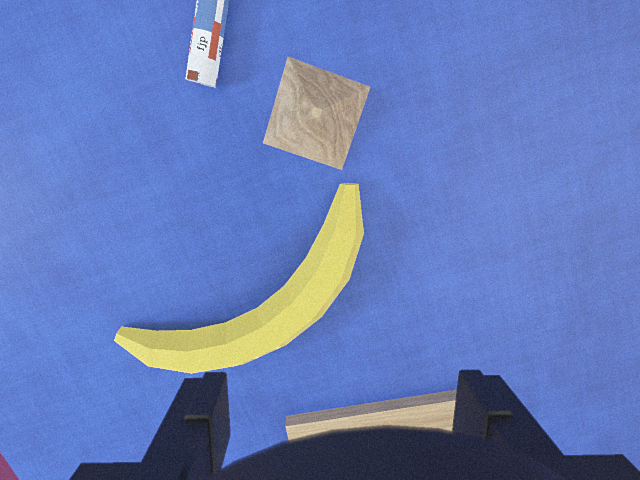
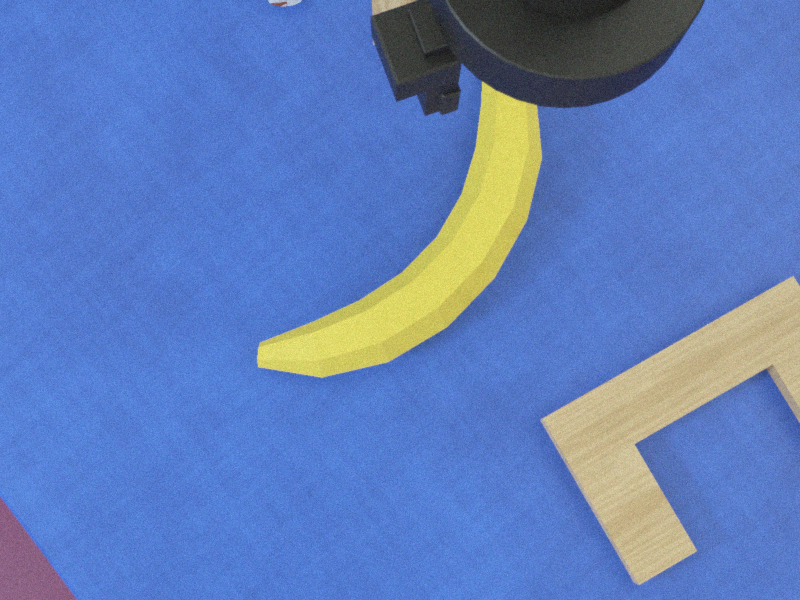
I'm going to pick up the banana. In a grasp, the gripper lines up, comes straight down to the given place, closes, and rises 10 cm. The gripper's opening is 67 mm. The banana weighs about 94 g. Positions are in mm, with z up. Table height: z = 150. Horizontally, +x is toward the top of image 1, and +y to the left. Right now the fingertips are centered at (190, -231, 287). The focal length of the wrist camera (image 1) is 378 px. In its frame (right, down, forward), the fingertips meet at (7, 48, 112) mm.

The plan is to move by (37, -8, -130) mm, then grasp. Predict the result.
It's held firmly, and lifts cleanly.
